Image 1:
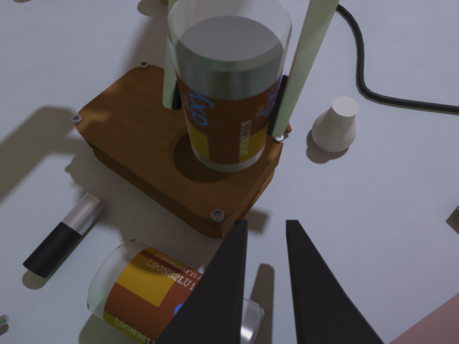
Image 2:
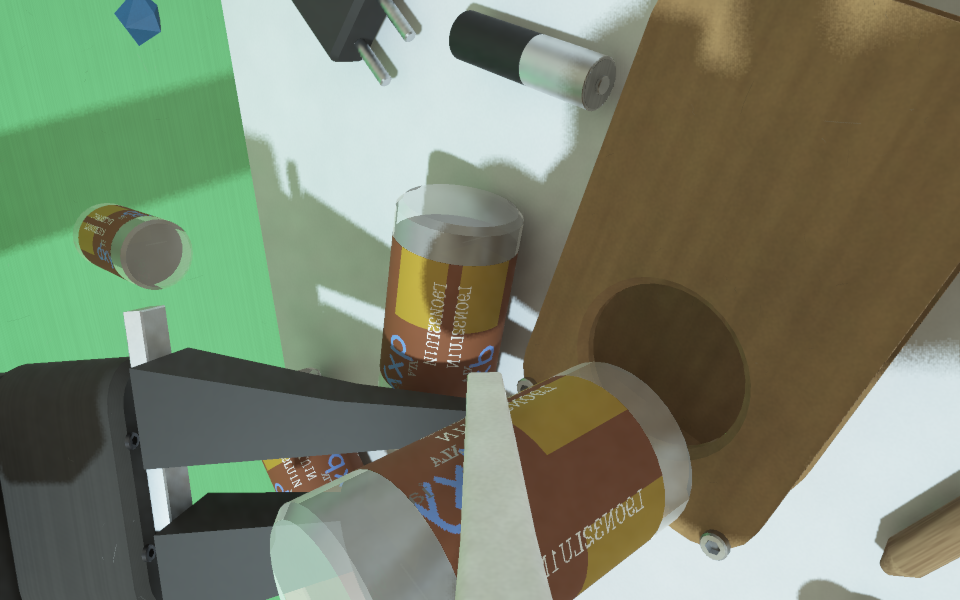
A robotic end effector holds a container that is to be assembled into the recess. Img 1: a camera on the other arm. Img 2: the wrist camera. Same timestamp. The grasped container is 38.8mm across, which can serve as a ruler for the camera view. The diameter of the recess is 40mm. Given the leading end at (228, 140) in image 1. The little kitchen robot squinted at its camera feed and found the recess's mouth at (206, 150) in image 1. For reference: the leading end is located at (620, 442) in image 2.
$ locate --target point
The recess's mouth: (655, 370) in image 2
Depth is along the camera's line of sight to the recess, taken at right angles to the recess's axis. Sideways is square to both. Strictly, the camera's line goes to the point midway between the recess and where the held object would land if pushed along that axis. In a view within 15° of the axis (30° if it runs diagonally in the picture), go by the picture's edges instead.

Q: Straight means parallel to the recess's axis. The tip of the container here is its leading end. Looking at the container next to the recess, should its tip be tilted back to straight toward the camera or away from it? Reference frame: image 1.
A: Its tip should be tilted back toward the camera.
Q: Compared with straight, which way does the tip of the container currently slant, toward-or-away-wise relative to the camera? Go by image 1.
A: Away from the camera
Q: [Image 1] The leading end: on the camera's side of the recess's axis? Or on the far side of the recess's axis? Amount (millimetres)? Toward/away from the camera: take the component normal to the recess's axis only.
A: camera's side, 4 mm
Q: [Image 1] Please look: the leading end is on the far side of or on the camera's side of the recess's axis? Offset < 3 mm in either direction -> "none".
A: camera's side
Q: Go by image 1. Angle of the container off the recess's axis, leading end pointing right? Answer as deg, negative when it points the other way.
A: 0
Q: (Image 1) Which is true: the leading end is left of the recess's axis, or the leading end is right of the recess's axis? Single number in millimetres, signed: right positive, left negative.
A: 12
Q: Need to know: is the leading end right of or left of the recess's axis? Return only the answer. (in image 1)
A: right
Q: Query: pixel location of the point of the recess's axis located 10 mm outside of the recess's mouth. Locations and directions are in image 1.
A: (205, 140)
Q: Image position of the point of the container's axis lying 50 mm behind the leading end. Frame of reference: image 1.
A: (228, 73)
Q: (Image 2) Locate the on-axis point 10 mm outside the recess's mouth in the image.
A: (632, 384)
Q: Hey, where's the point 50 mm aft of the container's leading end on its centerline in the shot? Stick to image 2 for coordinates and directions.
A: (443, 550)
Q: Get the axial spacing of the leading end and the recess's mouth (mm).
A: 14 mm
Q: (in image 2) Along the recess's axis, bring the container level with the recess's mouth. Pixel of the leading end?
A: (652, 419)
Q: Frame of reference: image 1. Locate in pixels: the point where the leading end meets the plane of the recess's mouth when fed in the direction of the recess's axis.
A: (228, 154)
